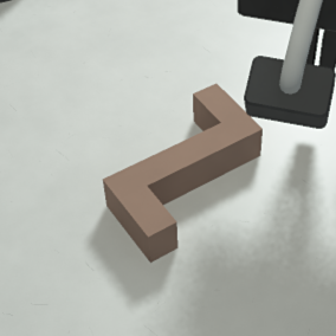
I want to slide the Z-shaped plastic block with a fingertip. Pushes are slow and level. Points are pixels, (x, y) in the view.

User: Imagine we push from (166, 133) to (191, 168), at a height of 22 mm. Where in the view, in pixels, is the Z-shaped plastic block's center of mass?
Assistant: (185, 166)

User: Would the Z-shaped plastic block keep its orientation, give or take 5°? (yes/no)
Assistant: yes
